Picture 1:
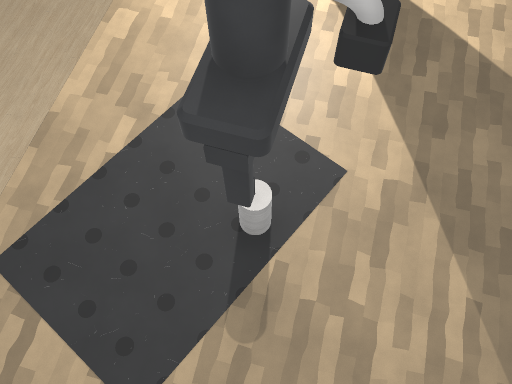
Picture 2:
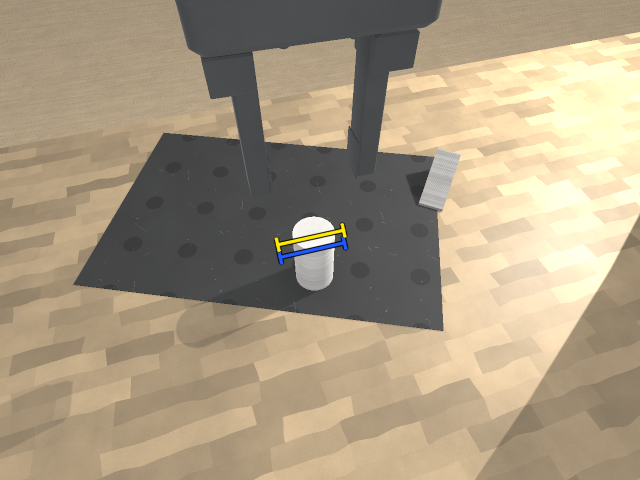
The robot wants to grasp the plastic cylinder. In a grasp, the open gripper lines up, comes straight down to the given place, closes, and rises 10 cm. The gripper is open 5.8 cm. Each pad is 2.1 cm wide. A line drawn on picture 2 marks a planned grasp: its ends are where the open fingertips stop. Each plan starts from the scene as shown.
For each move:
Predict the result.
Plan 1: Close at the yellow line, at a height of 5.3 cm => It's held firmly, and lifts cleanly.
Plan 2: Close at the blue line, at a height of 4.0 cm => It's held firmly, and lifts cleanly.
